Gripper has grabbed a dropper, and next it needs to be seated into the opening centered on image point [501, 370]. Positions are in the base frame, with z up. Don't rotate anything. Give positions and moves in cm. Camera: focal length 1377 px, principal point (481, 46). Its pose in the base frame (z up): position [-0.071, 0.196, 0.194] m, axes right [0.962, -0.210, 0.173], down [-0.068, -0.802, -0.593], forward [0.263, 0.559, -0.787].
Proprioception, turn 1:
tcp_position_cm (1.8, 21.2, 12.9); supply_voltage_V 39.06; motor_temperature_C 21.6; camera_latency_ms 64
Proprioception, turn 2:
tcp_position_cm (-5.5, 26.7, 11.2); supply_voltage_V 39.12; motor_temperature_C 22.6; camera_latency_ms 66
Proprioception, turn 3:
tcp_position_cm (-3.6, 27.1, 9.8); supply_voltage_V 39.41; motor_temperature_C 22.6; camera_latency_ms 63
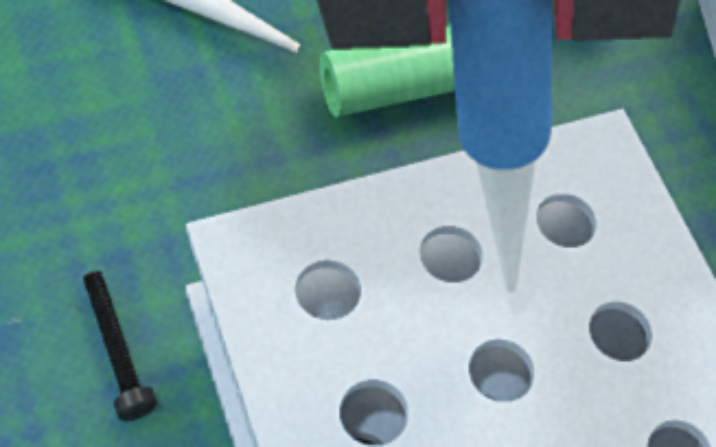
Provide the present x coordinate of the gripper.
-3.6
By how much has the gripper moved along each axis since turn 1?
(-5.4, 5.9, -3.1)
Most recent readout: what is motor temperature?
22.6 C
